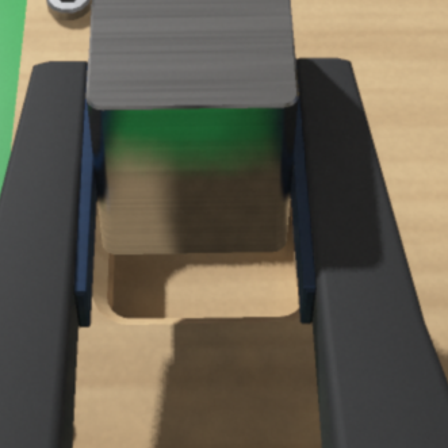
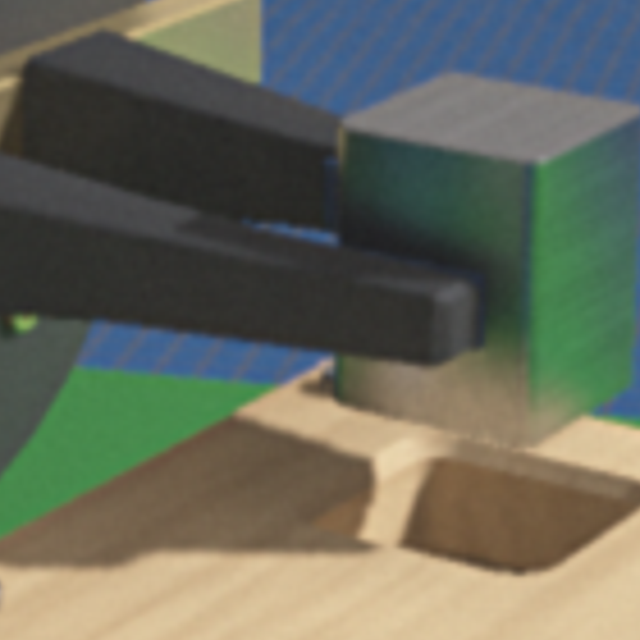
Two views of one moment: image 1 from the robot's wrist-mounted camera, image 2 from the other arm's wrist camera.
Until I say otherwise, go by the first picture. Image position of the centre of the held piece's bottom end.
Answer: [193, 177]
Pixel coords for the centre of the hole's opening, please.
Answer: [204, 224]
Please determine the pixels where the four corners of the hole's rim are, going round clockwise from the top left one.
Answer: [112, 148], [293, 145], [306, 308], [105, 312]
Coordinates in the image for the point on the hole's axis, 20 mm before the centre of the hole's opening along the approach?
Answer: [203, 113]
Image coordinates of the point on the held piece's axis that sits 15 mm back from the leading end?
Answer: [192, 87]
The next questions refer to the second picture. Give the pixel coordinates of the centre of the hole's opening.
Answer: [475, 501]
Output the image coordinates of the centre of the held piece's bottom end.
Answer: [484, 394]
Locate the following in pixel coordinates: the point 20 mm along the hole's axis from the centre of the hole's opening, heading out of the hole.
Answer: [481, 271]
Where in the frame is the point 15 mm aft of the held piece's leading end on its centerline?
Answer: [488, 220]
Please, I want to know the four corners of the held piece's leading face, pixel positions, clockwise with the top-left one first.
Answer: [327, 404], [442, 340], [639, 383], [529, 453]
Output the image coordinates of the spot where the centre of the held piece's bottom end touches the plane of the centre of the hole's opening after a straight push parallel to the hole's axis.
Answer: [481, 497]
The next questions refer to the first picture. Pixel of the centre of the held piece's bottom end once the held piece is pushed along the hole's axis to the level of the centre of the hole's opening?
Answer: [194, 225]
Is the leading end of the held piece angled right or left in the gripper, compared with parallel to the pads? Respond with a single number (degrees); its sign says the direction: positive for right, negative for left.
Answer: 0
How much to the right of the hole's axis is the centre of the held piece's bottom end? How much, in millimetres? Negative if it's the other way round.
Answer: -1
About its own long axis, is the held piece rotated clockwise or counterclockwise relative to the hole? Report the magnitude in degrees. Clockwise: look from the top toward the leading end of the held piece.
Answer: 0°
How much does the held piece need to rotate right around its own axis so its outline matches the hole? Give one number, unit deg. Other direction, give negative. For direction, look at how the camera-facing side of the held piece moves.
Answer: 0
